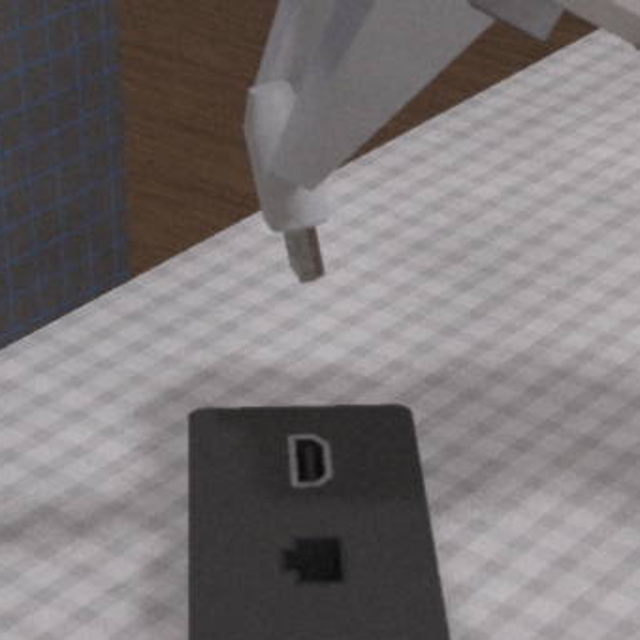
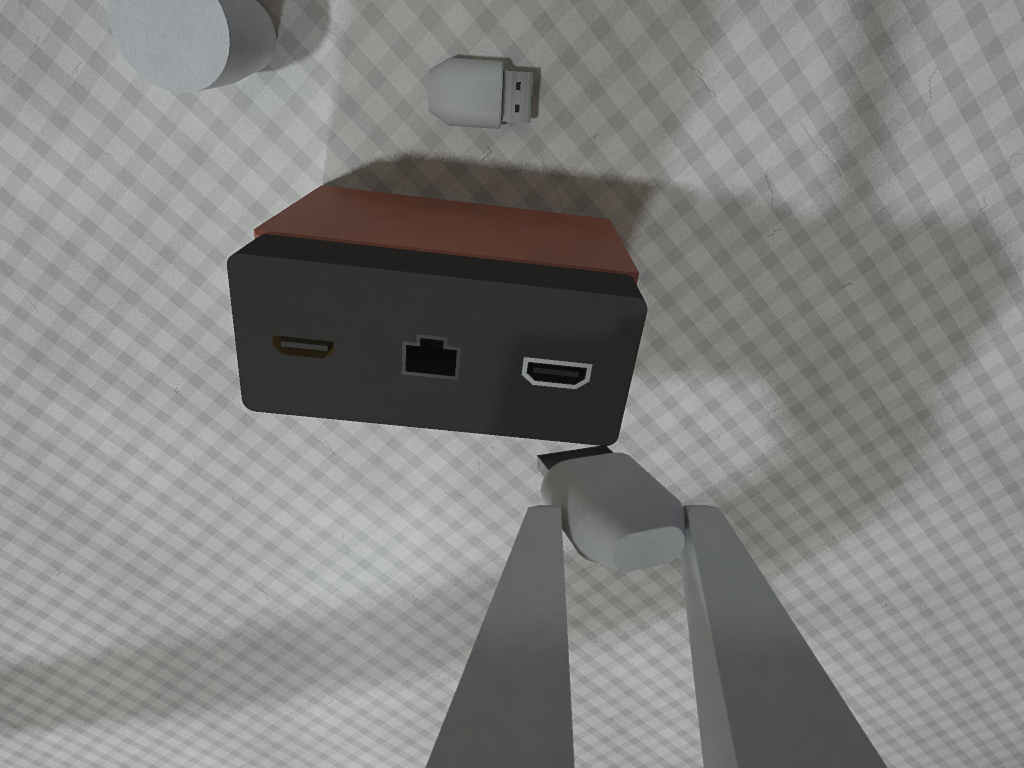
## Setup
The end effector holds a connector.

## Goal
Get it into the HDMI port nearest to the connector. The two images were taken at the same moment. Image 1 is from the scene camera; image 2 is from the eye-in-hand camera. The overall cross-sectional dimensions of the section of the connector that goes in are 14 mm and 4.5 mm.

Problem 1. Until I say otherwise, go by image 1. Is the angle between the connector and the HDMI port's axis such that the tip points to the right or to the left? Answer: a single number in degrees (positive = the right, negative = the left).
12.1
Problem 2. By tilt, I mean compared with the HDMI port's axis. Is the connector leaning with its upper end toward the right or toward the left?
Its upper end is leaning toward the left.
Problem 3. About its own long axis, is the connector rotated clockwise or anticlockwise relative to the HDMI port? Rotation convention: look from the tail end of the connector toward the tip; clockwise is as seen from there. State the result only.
anticlockwise
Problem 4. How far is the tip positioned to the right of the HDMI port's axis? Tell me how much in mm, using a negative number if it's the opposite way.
0
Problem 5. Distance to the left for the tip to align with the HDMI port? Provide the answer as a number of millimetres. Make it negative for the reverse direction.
0
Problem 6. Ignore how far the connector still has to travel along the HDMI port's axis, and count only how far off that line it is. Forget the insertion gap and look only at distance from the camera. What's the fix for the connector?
Move it toward the camera.
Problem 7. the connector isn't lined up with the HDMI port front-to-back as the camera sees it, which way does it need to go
forward, toward the camera
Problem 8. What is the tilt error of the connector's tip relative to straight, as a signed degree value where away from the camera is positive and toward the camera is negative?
-15.3°
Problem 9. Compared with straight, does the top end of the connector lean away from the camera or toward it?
away
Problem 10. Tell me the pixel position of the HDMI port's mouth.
(310, 460)
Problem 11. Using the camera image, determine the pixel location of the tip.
(308, 272)
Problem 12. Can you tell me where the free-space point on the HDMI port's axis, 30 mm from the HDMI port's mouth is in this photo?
(311, 310)
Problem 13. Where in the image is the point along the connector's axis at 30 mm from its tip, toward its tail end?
(270, 94)
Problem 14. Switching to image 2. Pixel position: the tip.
(571, 460)
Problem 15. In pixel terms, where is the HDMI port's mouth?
(556, 373)
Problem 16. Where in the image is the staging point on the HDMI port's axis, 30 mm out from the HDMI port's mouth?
(563, 441)
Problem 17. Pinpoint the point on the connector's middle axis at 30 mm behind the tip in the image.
(645, 544)
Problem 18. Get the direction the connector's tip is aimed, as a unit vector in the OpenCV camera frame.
[-0.28, -0.30, 0.91]
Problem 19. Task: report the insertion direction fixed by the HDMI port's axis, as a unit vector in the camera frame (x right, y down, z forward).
[0.01, -0.47, 0.88]
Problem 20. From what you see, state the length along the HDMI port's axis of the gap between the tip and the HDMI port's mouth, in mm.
37 mm
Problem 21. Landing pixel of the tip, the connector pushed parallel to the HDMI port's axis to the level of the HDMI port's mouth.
(560, 372)
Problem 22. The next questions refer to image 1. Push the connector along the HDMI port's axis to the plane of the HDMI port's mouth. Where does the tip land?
(307, 457)
